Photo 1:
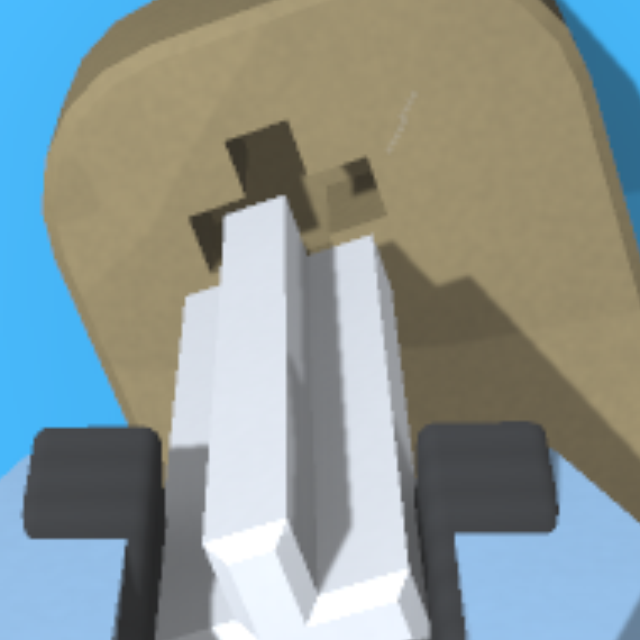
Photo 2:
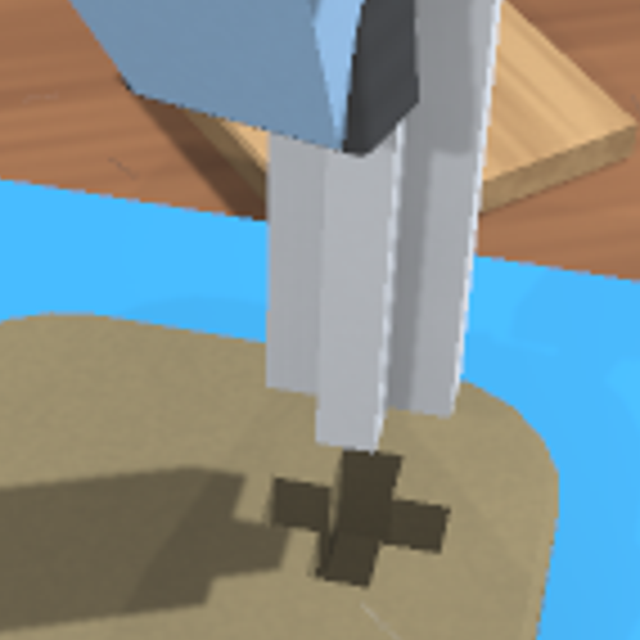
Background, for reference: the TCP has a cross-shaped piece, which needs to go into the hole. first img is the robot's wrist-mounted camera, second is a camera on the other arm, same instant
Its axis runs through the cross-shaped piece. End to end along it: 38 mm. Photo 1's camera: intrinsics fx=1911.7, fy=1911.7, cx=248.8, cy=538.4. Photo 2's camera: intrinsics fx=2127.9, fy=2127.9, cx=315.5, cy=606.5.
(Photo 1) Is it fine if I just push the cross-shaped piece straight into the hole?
Yes. It's lined up and straight, so slide it straight in.
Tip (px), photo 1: (288, 287)
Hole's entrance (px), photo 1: (287, 216)
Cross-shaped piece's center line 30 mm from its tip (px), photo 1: (290, 557)
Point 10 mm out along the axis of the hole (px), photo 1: (288, 279)
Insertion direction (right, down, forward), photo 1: [0.01, -0.51, 0.86]
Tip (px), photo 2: (363, 391)
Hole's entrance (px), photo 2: (355, 514)
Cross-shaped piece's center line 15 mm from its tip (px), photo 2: (374, 197)
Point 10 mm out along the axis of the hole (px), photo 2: (362, 405)
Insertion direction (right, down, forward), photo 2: [-0.03, 0.64, 0.77]
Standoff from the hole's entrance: 11.2 mm
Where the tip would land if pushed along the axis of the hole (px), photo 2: (355, 514)
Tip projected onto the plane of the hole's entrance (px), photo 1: (287, 216)
